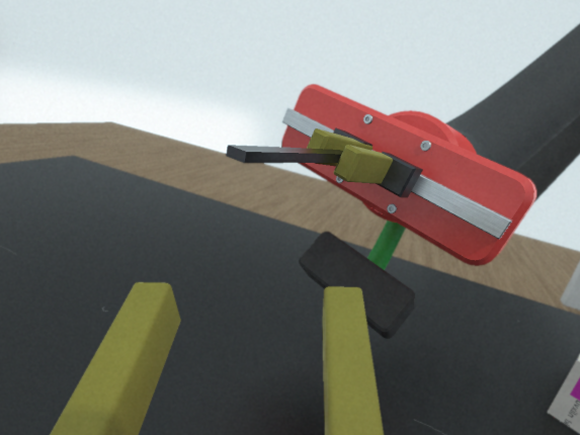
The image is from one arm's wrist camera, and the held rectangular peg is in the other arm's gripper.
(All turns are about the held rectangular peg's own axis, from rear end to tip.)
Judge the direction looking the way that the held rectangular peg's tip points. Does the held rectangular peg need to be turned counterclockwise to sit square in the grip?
yes

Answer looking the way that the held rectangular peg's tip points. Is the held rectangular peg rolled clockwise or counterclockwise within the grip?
clockwise

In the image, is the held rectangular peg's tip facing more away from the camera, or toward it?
toward

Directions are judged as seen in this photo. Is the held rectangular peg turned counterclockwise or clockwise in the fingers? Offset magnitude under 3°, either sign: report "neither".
counterclockwise
